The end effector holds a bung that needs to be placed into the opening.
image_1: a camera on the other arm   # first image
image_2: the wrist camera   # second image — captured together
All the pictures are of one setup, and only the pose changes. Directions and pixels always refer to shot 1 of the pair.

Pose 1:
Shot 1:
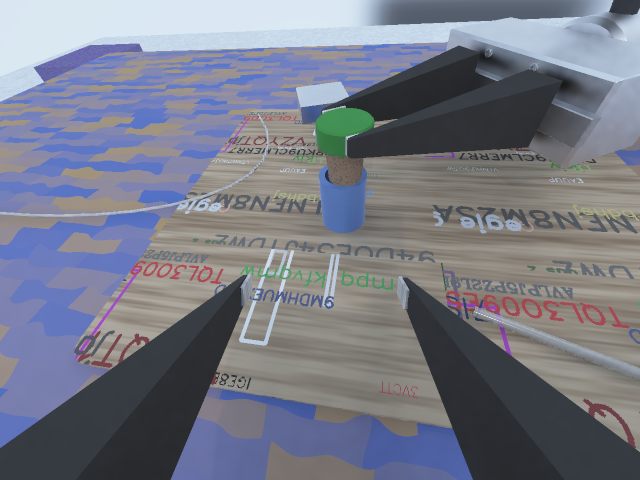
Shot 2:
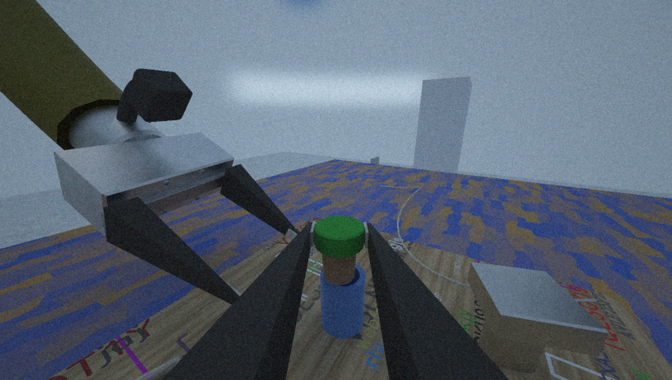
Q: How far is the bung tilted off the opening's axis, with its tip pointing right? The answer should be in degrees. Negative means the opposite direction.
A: 0

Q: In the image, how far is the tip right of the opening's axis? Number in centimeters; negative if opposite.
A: +0.16

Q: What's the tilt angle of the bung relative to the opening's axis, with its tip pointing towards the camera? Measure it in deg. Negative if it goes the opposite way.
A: 0

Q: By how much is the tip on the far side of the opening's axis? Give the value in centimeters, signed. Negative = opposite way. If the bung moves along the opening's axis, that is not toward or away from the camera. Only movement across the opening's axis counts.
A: -0.24

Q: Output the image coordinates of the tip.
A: x=345, y=176

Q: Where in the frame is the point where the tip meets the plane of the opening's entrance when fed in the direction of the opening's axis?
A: x=345, y=176

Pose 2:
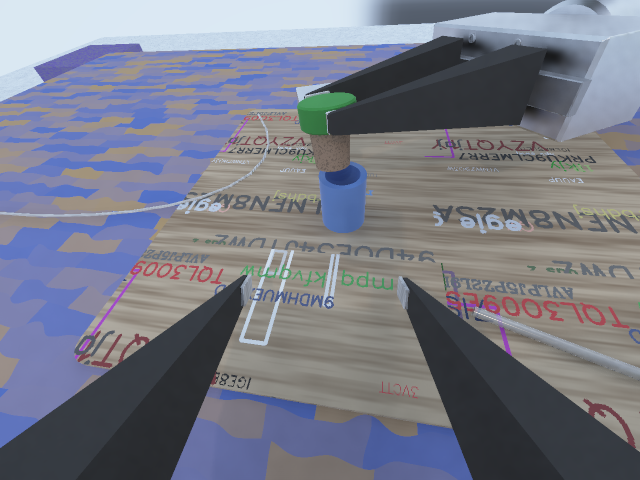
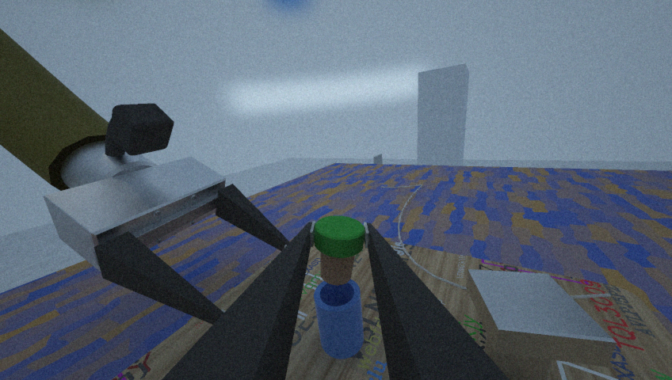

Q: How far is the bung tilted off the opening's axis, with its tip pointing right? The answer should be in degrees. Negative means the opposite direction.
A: +4

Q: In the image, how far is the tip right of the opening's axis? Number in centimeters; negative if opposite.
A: -0.59

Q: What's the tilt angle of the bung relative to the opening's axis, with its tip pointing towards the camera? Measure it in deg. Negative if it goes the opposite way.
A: +9

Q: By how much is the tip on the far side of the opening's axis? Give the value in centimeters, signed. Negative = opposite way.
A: -0.23

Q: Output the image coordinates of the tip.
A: x=333, y=164

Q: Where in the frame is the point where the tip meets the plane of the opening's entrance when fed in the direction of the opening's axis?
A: x=333, y=176
